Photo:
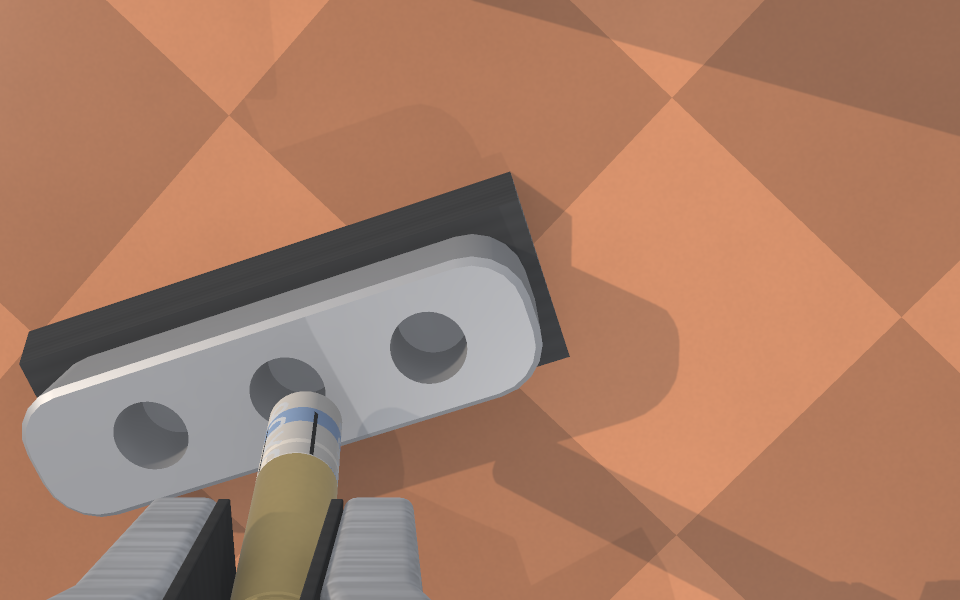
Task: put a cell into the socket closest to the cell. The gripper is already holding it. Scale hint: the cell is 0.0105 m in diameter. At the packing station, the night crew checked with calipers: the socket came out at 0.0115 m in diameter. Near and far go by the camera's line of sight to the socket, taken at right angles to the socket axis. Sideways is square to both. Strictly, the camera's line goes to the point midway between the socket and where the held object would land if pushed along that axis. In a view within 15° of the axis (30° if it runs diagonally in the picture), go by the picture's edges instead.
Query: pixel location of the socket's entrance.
[287, 392]
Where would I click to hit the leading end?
[306, 422]
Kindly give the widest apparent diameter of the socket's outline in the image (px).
77 px
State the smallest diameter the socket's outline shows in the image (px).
69 px
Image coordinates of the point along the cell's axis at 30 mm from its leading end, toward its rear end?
[287, 550]
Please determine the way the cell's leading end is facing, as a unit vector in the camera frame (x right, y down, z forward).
[-0.10, -0.38, 0.92]
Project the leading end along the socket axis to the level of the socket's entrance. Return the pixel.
[312, 406]
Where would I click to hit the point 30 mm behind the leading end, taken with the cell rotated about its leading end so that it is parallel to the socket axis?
[260, 536]
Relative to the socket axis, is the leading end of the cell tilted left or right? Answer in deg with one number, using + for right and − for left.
-7
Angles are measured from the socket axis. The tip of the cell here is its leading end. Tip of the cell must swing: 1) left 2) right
2
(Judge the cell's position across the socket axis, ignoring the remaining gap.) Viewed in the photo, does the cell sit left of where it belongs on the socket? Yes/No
No
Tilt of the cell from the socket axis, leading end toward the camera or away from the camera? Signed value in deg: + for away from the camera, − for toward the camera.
-1
